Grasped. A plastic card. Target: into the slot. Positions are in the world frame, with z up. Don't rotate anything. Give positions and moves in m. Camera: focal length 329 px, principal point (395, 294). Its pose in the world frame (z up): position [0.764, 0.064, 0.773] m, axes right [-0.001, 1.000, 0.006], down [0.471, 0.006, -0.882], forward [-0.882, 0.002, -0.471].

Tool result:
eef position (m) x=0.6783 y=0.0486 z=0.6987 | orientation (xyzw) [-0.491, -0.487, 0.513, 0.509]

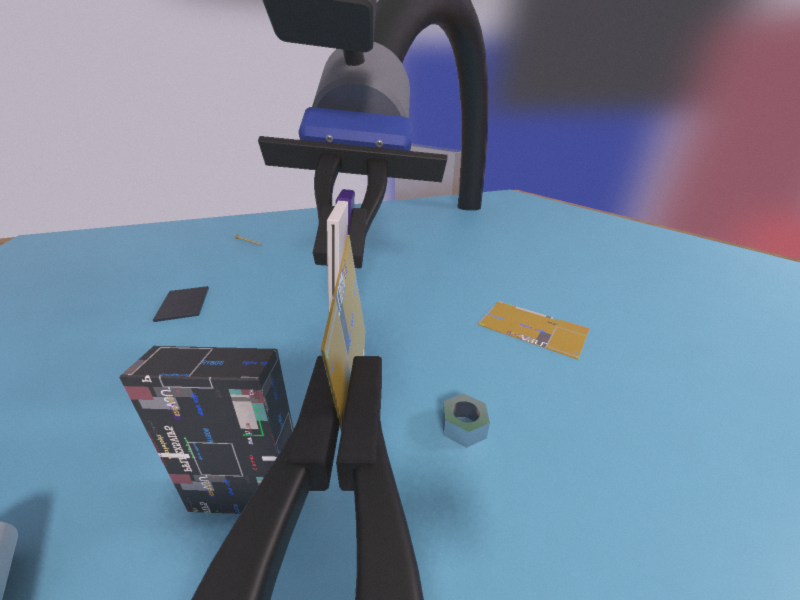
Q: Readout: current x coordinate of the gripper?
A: 0.6783
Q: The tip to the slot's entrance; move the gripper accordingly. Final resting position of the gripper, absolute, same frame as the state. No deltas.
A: x=0.6655 y=0.0346 z=0.6999
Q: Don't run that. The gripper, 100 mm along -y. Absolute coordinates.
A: x=0.6783 y=-0.0514 z=0.6987
